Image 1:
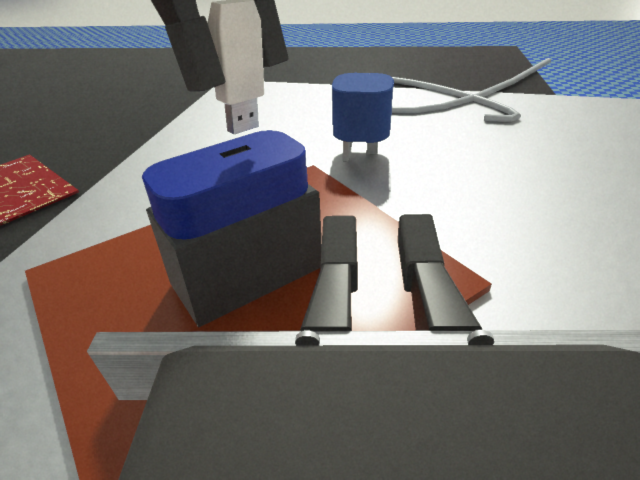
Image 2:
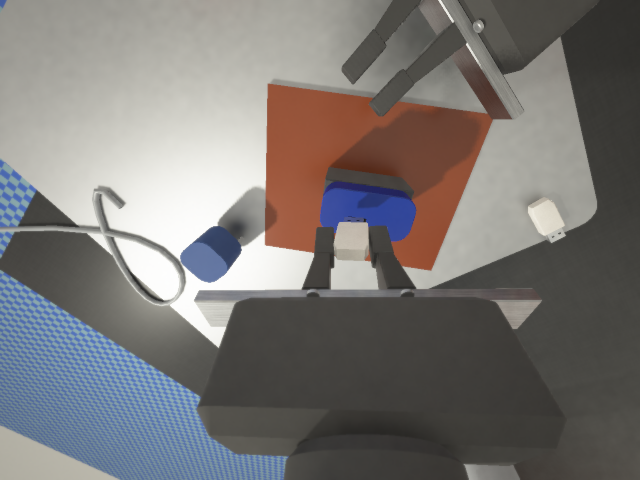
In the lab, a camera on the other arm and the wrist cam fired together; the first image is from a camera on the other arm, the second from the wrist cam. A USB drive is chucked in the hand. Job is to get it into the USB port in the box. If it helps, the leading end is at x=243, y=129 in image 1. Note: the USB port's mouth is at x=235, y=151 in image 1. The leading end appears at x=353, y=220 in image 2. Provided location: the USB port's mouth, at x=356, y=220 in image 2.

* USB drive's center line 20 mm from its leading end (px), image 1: x=238, y=75
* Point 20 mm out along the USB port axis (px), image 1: x=227, y=102
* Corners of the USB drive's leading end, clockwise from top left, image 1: x=226, y=131, x=252, y=123, x=259, y=127, x=233, y=135
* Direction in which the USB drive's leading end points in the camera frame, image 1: [-0.02, 0.81, 0.58]
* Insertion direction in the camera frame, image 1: [0.04, 0.79, 0.61]
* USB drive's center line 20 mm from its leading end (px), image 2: x=352, y=233
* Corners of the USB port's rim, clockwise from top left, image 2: x=348, y=216, x=366, y=218, x=365, y=225, x=347, y=222
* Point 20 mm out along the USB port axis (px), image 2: x=358, y=233
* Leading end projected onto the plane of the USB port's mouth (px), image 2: x=353, y=214
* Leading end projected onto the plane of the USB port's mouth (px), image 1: x=246, y=152
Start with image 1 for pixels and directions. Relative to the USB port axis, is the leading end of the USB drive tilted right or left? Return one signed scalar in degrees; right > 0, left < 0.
-4
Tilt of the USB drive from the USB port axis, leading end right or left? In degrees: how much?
4° left
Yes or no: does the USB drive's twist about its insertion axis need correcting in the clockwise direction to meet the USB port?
Yes
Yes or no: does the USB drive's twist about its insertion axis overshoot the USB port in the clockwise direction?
No
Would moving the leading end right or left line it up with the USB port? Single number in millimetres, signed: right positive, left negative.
-4
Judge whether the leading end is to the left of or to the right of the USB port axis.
Right
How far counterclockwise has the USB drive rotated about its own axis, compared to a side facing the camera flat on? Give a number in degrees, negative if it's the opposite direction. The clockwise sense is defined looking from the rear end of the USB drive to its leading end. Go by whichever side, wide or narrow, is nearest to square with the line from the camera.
35
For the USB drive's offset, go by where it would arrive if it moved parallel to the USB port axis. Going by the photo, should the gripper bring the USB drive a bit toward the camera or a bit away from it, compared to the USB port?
A bit away from the camera, 2 mm.
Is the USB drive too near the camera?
Yes
